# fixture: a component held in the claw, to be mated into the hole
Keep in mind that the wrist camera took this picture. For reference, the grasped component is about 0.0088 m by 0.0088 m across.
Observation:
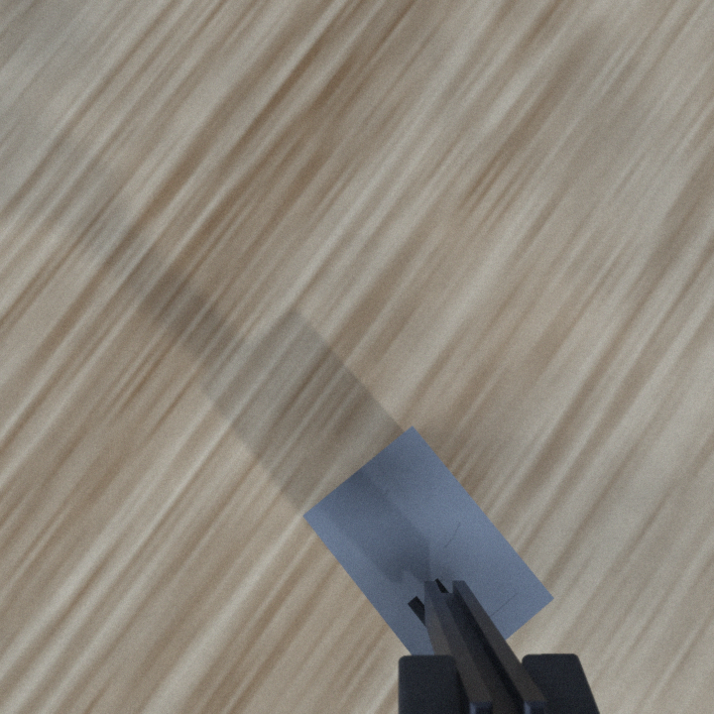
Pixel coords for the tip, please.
(444, 601)

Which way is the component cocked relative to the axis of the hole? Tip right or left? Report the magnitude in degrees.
Right, 0.2 deg

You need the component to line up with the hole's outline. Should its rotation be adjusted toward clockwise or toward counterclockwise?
It should be adjusted toward counterclockwise.

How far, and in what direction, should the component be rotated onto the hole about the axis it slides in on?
38.1 degrees counterclockwise

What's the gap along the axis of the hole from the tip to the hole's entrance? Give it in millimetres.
Unclear from nearly end-on: probably 0 to 12 mm. A look from the side would settle it.

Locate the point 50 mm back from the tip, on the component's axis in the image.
(475, 668)

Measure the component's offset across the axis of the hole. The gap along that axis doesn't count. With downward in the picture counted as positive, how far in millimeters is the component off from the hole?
-2.6 mm

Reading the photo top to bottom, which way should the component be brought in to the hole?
Toward the bottom

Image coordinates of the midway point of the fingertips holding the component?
(486, 686)

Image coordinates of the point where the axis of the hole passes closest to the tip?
(438, 613)

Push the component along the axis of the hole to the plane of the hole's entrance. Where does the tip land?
(441, 595)

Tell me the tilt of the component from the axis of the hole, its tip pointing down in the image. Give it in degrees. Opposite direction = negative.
-1.3

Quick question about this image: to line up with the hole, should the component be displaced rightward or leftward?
It should be displaced leftward.

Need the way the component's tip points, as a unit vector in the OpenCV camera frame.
[0.02, 0.12, 0.99]

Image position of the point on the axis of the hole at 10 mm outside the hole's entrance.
(439, 615)

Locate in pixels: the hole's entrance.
(435, 606)
